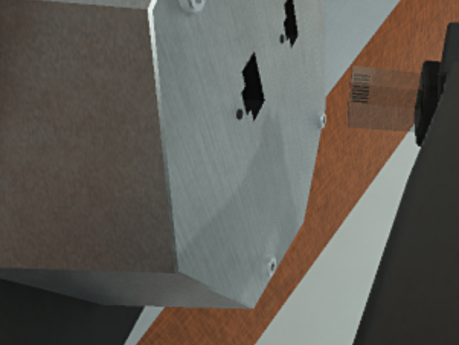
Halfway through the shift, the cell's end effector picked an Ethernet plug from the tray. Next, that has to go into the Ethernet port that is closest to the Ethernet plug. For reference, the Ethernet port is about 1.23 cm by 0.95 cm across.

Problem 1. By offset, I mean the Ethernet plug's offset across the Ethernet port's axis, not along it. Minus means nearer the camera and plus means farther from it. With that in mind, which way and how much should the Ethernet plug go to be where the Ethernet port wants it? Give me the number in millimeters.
-5.2 mm

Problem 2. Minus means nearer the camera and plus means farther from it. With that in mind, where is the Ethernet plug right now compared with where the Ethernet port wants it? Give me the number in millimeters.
+5.2 mm

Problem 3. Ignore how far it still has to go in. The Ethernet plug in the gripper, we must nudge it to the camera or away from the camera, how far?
To the camera, 5.2 mm.

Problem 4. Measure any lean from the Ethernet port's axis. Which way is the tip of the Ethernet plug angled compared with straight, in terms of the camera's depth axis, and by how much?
Toward the camera, 10°

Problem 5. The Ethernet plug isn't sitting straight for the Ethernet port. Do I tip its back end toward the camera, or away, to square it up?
Toward

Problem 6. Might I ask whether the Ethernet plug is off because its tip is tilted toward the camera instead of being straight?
Yes
